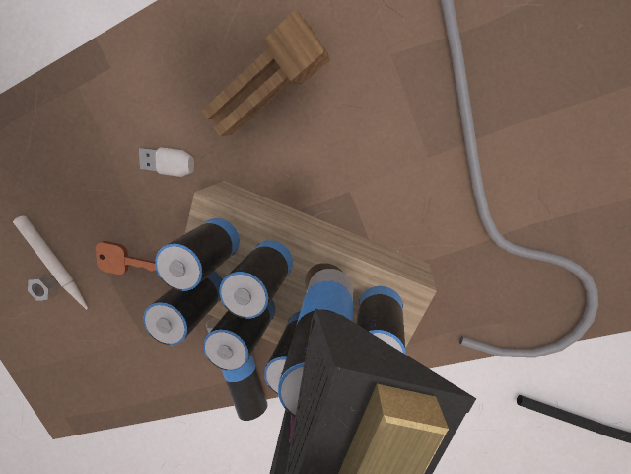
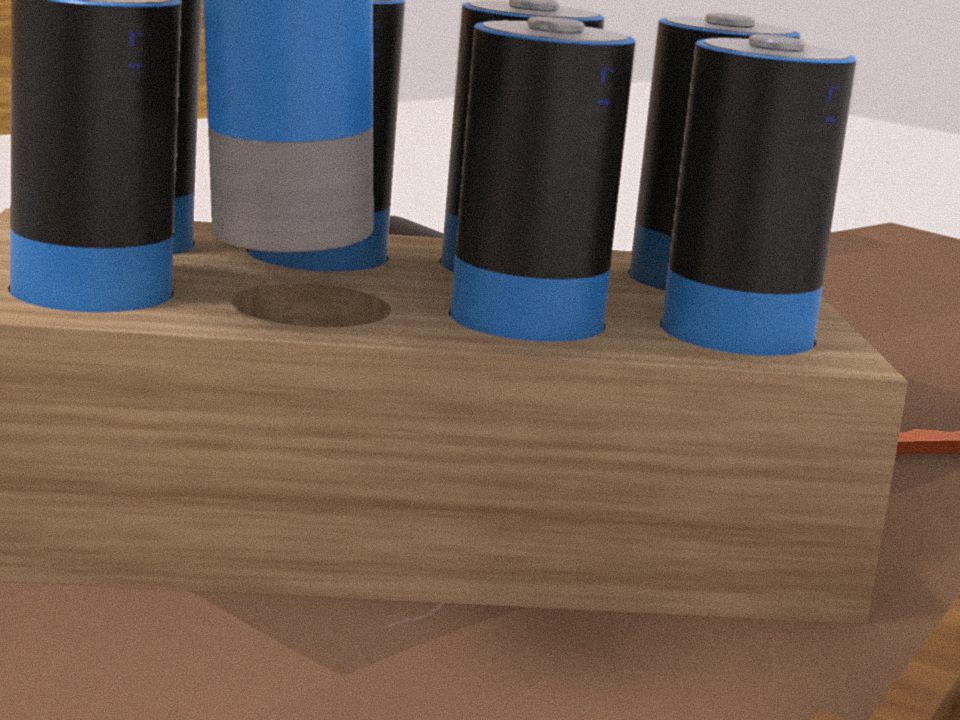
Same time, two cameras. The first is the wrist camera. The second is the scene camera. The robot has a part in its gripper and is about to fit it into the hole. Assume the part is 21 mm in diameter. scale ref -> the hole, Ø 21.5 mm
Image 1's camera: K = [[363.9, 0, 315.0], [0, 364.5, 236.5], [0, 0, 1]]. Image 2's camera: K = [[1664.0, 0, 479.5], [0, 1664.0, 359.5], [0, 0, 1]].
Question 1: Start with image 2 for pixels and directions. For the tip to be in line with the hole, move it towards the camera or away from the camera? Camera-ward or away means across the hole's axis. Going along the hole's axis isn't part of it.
away
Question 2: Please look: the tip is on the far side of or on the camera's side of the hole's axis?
camera's side
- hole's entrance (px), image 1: x=325, y=283
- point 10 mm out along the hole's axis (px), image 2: x=316, y=232
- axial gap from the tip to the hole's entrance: 10.6 mm
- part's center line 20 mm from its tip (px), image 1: x=327, y=309
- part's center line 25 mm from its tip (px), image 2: x=289, y=39
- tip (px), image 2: x=292, y=231
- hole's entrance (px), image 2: x=311, y=304
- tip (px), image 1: x=330, y=289
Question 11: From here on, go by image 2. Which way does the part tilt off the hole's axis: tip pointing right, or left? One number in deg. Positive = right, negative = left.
4
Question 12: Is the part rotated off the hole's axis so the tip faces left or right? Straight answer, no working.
right
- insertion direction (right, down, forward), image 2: [-0.09, 0.95, 0.29]
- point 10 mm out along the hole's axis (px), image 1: x=322, y=292
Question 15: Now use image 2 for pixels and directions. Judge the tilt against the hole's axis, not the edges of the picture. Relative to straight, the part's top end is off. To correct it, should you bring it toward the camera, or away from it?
away
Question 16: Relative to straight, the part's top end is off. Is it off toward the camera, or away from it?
toward
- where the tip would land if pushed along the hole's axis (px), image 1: x=333, y=279
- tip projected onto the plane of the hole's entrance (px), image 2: x=288, y=309
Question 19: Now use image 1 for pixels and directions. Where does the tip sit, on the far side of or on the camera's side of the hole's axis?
camera's side
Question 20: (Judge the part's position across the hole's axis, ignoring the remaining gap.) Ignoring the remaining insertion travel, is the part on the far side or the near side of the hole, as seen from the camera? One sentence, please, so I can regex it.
It is on the near side.
